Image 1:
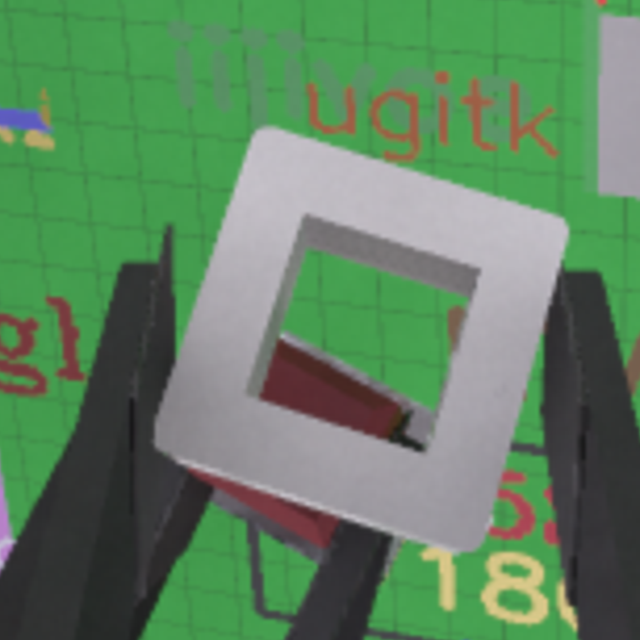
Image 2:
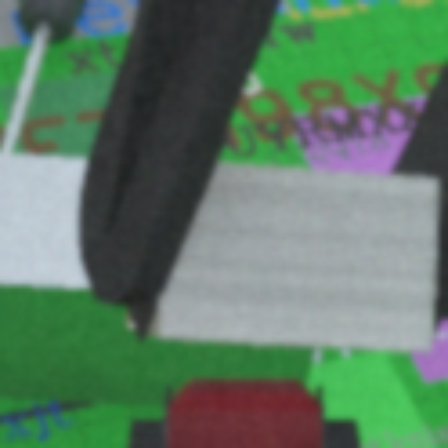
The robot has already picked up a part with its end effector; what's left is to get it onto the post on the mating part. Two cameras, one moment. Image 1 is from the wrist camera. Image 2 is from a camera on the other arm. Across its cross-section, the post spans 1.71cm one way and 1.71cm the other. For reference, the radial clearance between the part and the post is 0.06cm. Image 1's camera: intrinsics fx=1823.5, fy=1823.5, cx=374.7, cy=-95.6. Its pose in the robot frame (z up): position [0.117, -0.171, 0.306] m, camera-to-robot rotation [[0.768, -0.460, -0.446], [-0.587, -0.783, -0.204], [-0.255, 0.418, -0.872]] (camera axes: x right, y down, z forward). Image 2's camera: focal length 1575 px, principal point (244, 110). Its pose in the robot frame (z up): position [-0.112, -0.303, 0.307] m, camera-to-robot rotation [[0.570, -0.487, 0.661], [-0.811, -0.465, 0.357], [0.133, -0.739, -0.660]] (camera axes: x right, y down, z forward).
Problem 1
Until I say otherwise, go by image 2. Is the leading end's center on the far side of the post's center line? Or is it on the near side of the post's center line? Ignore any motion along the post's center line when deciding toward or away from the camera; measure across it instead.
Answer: Far side
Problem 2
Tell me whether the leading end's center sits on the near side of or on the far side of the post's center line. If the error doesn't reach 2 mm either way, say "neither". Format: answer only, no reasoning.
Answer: Far side
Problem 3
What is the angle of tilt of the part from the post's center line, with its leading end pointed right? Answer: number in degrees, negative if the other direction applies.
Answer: -3
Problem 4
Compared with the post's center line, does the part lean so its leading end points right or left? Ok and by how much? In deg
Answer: 3° left
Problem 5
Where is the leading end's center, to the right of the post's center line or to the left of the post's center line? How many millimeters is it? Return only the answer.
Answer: 3.1 mm right
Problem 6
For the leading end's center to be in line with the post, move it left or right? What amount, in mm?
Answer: 3.1 mm left
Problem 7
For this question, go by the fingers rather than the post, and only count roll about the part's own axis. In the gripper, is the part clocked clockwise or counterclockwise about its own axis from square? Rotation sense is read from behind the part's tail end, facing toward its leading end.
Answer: Clockwise
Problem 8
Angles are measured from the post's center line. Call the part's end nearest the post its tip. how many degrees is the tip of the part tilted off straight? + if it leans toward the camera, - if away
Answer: +2°
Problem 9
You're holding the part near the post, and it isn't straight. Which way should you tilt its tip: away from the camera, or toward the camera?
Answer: away
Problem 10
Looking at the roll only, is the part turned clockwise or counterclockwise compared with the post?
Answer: Counterclockwise
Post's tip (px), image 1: (291, 435)
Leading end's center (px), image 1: (362, 354)
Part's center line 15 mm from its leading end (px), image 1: (363, 337)
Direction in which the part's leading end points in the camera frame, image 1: [-0.02, 0.34, 0.94]
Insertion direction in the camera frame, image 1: [0.05, 0.34, 0.94]
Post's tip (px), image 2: (244, 385)
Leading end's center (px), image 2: (269, 339)
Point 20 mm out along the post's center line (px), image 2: (244, 214)
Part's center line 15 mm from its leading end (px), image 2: (276, 218)
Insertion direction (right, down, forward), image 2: [0.00, 1.00, -0.07]
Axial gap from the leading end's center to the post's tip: 4.6 mm
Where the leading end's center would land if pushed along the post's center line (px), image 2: (269, 376)
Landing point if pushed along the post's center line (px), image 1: (364, 359)
